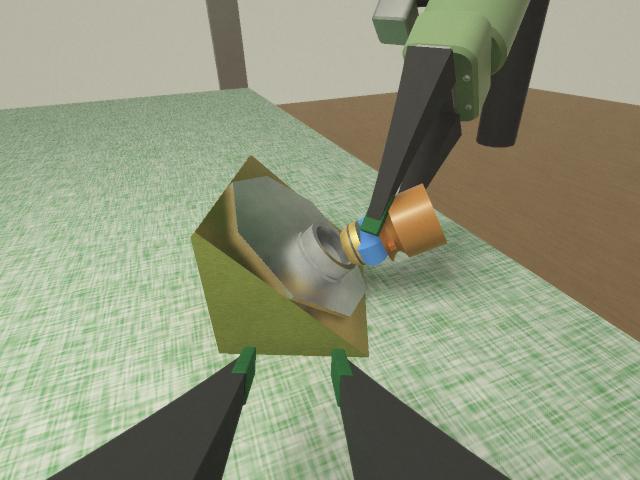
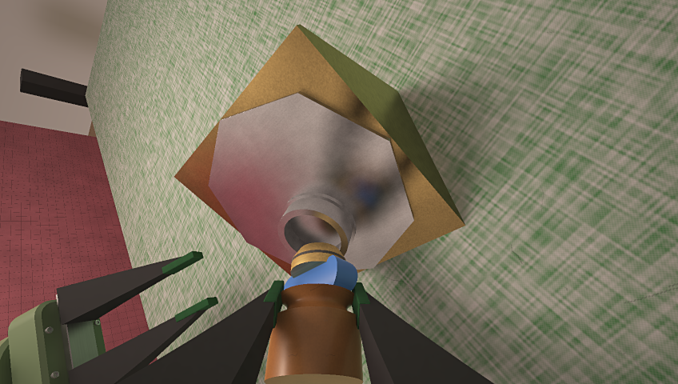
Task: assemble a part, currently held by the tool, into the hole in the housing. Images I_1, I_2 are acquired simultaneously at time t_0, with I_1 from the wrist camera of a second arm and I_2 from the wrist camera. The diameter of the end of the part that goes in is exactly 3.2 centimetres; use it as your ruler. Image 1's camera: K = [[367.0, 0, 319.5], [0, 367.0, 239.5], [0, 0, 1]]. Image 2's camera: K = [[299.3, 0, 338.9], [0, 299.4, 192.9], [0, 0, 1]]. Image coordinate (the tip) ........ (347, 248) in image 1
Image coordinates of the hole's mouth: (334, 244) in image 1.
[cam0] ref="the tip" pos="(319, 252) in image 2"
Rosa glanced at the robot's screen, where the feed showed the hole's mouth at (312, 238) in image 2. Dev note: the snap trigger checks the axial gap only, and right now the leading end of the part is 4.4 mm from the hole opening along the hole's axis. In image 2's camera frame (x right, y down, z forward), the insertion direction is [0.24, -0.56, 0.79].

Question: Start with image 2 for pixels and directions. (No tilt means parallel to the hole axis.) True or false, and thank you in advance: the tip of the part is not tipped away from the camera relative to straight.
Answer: True
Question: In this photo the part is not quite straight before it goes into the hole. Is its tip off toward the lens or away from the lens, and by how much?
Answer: Toward the lens, 10°
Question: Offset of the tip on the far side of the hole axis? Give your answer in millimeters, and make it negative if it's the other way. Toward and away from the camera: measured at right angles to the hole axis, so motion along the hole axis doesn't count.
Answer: 4
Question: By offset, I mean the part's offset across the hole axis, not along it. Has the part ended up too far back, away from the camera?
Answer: Yes
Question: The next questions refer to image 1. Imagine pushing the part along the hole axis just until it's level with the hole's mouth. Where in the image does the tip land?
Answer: (343, 251)
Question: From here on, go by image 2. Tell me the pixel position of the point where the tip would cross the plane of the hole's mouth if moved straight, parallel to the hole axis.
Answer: (321, 247)
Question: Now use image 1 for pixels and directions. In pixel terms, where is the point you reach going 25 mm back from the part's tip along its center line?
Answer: (378, 235)
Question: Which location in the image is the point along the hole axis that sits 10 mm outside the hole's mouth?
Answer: (344, 236)
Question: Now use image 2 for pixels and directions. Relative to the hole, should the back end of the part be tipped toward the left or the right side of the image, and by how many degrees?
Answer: Toward the left side, 18 degrees
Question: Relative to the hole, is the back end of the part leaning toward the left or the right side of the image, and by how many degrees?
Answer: Toward the right side, 18 degrees
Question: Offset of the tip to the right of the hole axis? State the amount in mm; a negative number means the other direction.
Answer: 8
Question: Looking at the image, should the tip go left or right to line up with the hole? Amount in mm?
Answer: 8 mm left
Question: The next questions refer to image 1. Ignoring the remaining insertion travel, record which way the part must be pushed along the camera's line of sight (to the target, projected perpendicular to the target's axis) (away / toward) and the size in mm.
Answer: Toward, 3 mm
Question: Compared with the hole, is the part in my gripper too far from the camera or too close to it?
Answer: It's too far from the camera.
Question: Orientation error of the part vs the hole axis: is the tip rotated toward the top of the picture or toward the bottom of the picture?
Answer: up
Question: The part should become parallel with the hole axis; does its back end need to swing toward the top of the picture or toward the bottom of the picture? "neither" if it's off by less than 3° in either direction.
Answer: up
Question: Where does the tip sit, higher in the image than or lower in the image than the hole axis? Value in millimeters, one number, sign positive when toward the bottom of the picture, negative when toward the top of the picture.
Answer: 8
